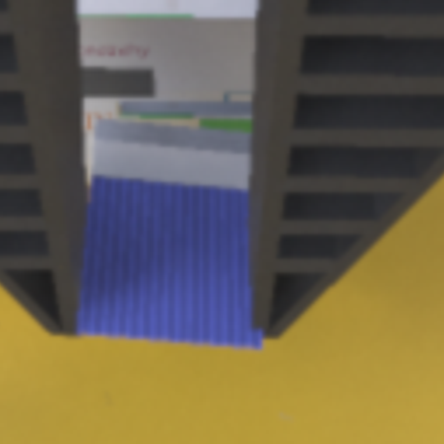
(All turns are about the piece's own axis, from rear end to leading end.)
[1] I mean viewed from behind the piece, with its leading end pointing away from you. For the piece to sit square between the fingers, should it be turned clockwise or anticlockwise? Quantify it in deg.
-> anticlockwise, 7 degrees
